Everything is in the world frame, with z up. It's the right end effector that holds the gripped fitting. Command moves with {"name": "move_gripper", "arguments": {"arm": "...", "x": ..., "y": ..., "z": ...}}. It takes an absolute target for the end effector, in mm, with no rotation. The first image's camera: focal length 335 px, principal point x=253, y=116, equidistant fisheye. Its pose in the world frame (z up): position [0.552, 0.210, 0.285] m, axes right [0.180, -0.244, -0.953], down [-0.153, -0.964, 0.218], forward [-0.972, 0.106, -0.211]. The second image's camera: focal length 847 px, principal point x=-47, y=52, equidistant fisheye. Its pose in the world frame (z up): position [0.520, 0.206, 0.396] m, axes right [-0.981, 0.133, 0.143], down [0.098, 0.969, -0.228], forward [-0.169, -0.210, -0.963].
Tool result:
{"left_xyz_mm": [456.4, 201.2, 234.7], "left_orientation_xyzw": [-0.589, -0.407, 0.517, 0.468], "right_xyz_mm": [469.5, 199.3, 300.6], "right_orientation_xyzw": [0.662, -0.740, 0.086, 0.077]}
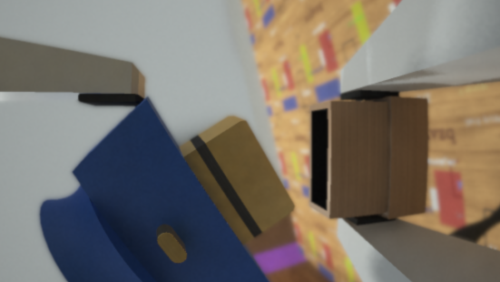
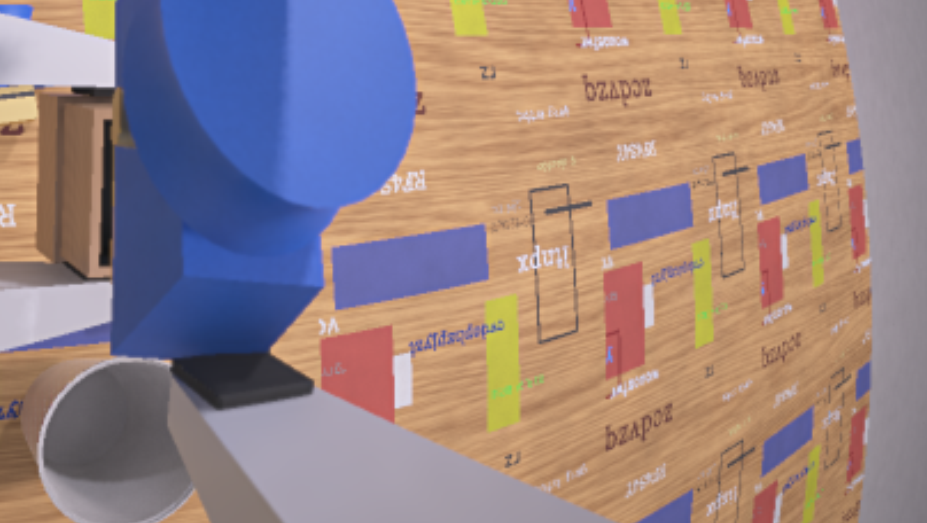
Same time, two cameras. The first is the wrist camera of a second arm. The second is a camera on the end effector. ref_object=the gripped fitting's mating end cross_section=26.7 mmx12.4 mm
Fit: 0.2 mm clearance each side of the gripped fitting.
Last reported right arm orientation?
[0.662, -0.740, 0.086, 0.077]

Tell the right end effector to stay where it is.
{"name": "move_gripper", "arguments": {"arm": "right", "x": 469.5, "y": 199.3, "z": 300.6}}
